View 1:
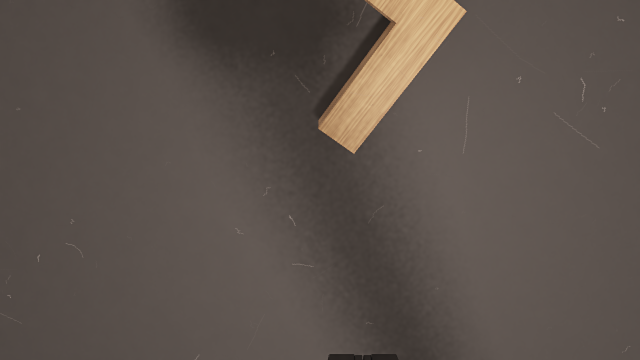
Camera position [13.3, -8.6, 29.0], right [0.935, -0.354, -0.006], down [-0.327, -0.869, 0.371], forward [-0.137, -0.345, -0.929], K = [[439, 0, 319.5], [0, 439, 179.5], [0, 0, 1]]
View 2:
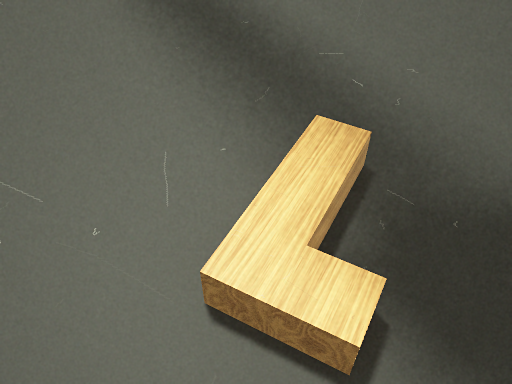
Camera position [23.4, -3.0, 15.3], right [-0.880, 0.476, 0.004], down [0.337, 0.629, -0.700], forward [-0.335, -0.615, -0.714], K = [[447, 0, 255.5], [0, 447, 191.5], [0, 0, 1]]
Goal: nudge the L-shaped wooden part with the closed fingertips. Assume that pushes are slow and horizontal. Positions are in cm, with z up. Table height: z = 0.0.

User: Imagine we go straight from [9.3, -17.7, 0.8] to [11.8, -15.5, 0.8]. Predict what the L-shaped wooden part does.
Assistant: It slides along with almost no turn.
